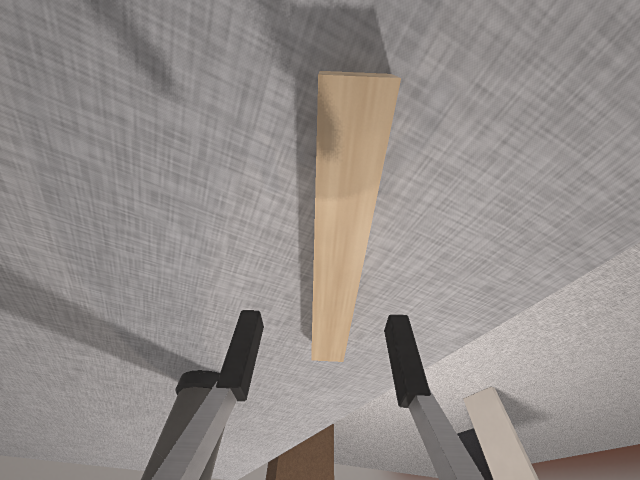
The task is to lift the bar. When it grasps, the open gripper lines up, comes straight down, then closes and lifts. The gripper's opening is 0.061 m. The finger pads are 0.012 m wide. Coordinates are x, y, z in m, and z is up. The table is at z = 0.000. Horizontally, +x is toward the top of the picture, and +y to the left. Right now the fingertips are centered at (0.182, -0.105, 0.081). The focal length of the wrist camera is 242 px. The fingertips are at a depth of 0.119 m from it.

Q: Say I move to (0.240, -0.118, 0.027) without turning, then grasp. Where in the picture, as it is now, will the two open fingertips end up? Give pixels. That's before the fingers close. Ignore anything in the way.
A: (294, 163) and (412, 165)

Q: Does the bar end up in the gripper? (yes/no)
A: no
